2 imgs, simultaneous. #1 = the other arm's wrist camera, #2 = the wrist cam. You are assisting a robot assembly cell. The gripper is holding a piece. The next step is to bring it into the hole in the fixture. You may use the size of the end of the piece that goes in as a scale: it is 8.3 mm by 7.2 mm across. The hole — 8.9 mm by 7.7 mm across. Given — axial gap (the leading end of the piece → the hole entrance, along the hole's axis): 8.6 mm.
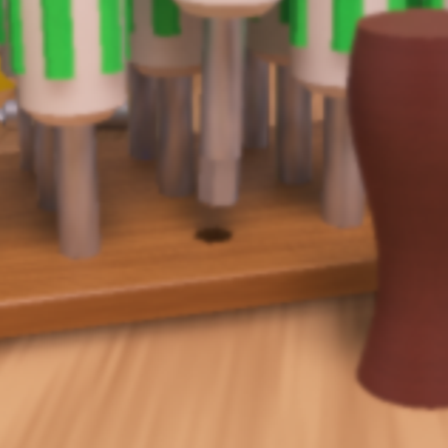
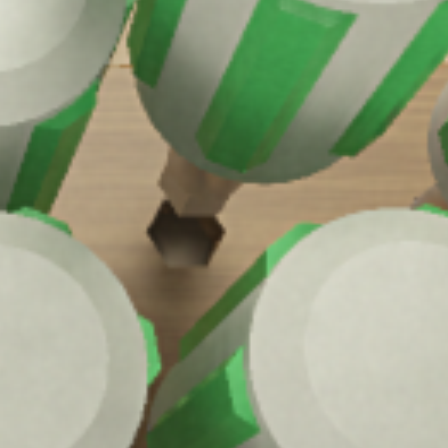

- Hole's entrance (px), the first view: [213, 235]
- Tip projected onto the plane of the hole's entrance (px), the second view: [182, 203]
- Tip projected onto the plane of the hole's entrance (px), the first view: [218, 241]
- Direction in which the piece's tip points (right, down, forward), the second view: [0.03, 0.30, 0.95]
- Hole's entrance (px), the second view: [185, 231]
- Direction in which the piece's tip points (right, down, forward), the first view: [0.01, 0.97, 0.24]
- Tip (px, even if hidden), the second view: [196, 184]

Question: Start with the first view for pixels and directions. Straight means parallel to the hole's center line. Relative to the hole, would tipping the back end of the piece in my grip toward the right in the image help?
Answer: No
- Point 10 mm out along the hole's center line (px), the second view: [202, 209]
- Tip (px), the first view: [218, 201]
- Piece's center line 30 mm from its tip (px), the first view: [223, 55]

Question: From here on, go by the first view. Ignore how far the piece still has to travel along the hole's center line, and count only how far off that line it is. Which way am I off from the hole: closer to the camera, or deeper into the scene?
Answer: Closer to the camera.

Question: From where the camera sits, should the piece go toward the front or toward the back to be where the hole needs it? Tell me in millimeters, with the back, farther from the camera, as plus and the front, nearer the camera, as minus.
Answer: +3.0 mm
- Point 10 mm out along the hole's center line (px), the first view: [212, 189]
